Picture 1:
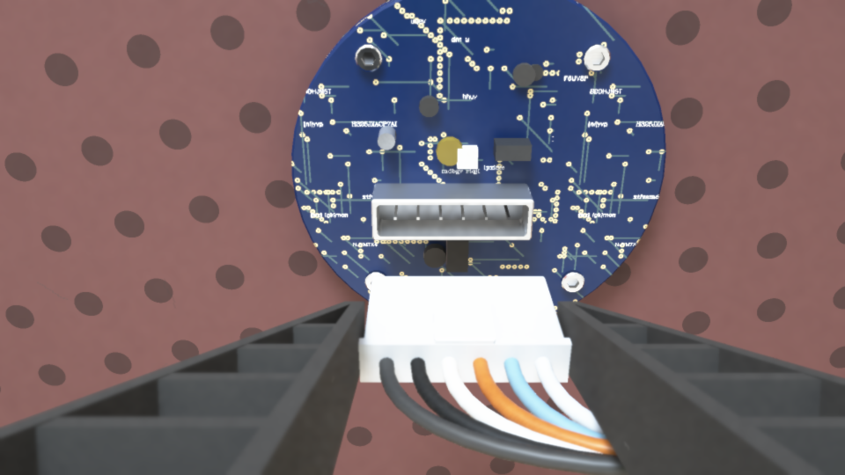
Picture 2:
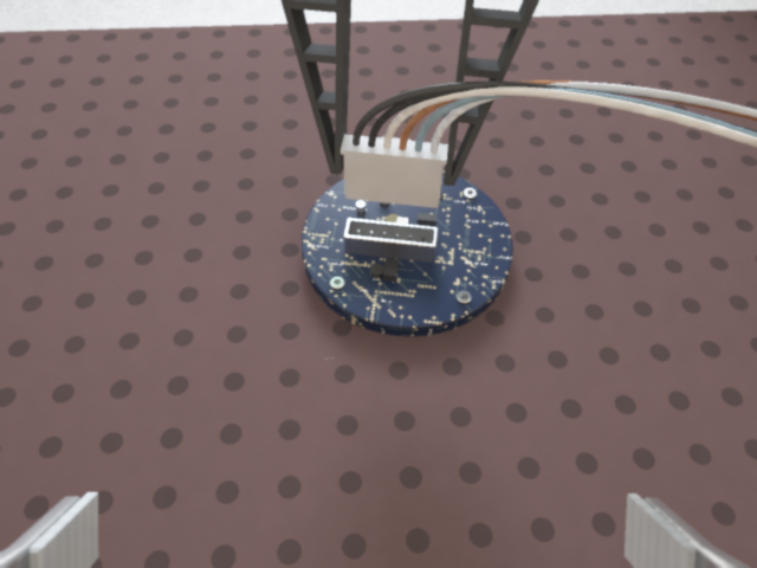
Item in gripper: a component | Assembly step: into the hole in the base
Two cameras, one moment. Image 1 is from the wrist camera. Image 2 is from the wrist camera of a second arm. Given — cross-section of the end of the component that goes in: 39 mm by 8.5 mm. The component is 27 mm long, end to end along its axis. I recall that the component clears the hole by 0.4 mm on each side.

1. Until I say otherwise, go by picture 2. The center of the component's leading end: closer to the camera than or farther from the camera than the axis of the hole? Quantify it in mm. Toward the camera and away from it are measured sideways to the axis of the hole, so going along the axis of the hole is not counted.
4.8 mm closer

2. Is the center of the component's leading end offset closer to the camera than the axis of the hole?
Yes
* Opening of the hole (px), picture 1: (452, 220)
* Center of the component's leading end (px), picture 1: (458, 292)
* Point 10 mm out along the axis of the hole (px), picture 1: (453, 237)
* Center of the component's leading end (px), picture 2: (392, 196)
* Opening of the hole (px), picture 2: (391, 231)
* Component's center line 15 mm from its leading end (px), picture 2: (393, 170)
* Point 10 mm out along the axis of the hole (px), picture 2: (391, 217)
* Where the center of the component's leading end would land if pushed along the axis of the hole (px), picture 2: (390, 239)
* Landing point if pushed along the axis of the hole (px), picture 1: (453, 237)
